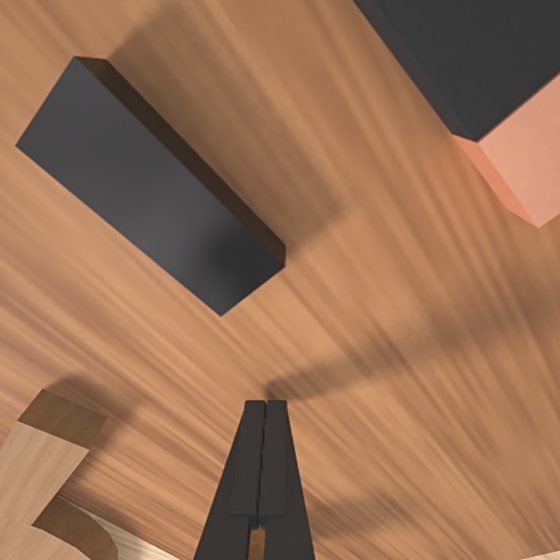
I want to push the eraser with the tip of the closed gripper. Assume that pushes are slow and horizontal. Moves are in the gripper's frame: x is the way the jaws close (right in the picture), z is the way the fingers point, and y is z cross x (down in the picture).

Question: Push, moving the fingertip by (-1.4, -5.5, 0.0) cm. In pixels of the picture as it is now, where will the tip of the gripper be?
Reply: (209, 277)

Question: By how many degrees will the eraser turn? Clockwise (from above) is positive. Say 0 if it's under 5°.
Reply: 0
